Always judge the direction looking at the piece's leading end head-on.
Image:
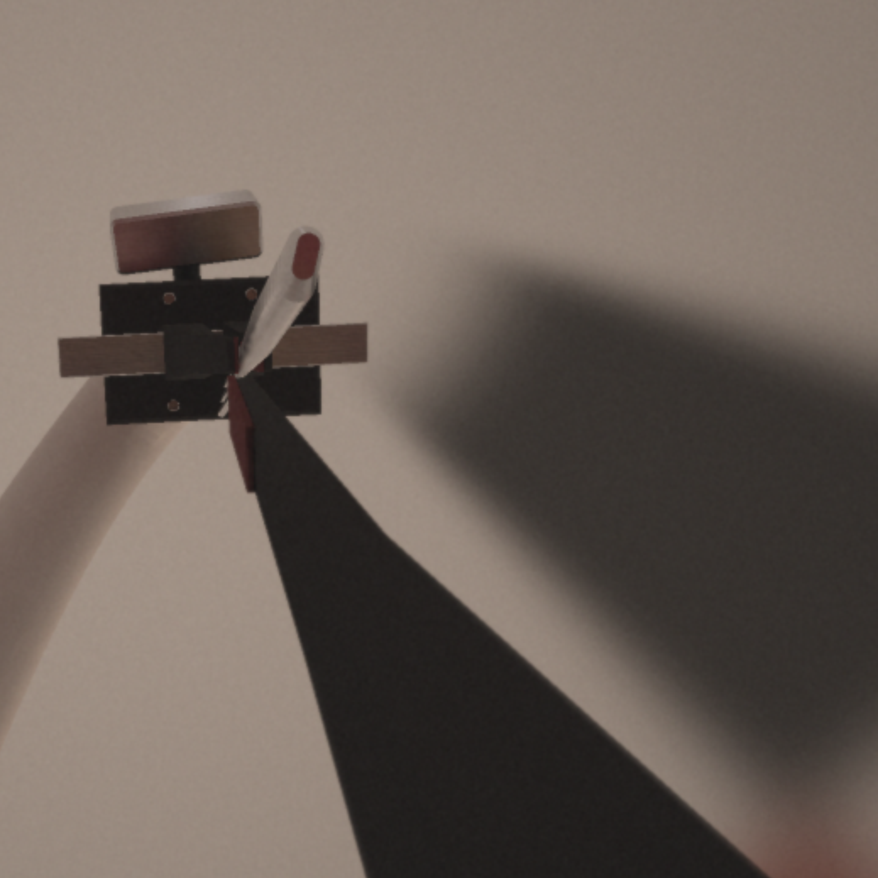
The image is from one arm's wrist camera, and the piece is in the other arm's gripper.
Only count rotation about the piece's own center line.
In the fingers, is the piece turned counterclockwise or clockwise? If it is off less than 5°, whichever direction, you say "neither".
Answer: Clockwise
